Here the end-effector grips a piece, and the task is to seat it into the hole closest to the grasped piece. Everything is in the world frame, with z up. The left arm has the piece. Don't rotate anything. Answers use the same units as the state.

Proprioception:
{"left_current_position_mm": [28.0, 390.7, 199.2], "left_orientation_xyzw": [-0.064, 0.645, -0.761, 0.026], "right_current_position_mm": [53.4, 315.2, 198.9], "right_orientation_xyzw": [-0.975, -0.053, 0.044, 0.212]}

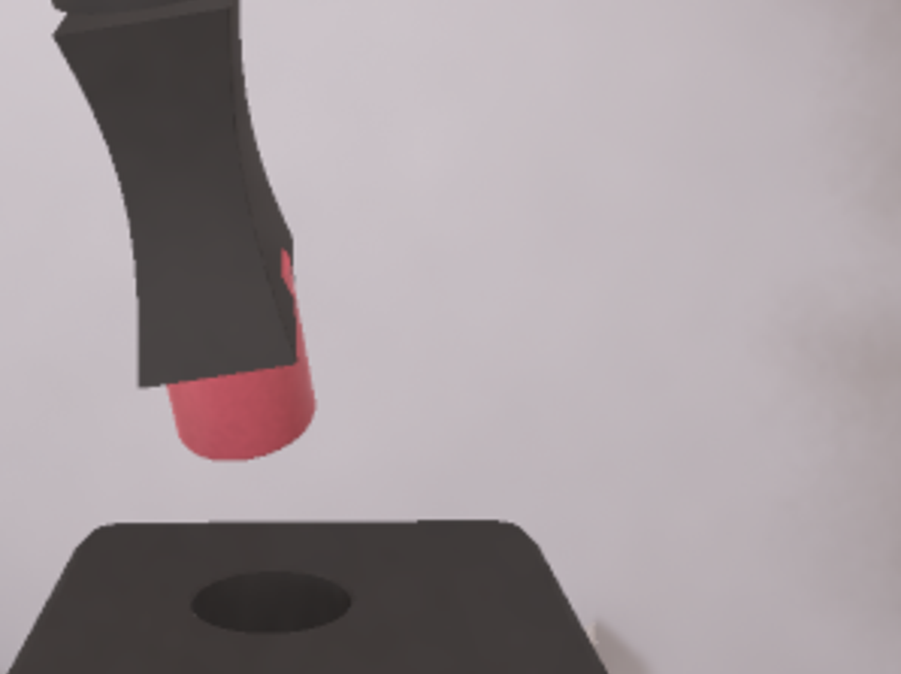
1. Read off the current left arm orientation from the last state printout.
[-0.064, 0.645, -0.761, 0.026]
